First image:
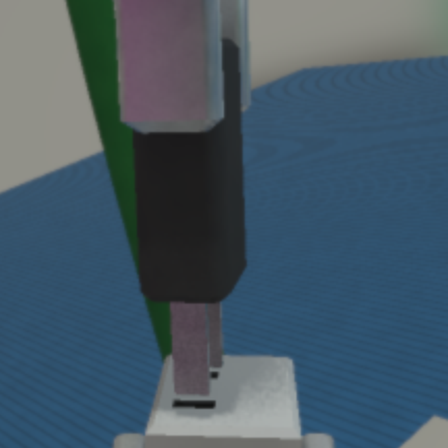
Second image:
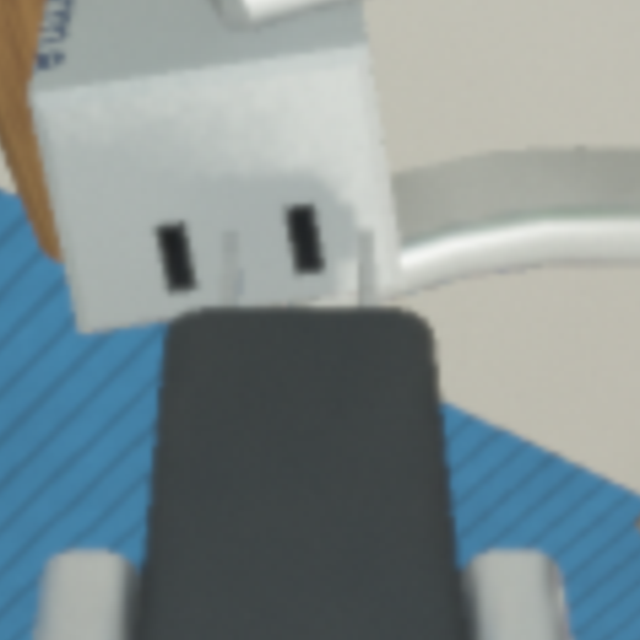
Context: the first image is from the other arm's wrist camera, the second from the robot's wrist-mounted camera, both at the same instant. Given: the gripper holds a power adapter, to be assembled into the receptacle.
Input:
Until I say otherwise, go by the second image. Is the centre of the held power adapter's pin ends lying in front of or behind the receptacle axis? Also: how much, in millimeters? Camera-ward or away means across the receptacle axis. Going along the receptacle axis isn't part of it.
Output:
2 mm in front
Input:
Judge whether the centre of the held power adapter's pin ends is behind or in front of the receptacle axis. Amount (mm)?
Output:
2 mm in front
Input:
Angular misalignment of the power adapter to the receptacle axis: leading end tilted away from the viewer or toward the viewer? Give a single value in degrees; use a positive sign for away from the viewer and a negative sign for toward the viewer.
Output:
-3
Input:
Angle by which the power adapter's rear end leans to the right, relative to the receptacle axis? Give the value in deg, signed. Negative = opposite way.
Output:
-2
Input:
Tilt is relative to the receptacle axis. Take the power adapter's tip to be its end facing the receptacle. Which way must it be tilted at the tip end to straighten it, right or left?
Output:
left
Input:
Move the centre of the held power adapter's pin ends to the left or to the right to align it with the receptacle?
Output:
left
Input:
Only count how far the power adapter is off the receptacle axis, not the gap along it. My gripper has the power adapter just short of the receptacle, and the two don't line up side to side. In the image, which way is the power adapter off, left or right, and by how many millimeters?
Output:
Right, 6 mm
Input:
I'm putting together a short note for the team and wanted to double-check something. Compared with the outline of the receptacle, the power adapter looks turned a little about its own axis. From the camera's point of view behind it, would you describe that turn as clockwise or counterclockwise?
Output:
Clockwise
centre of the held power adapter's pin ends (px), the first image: (200, 380)
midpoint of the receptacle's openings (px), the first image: (196, 388)
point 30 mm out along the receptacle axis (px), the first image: (197, 237)
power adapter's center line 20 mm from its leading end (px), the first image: (195, 274)
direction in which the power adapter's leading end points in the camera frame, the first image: [0.04, 0.99, 0.09]
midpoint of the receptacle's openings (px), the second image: (240, 249)
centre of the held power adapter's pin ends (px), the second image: (298, 255)
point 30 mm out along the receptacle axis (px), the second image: (242, 437)
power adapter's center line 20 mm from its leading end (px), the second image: (299, 388)
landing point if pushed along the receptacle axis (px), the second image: (297, 231)
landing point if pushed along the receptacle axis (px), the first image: (199, 402)
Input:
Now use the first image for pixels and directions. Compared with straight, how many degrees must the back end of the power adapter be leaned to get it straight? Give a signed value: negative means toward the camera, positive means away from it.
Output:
-2°
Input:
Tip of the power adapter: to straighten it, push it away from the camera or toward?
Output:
Away
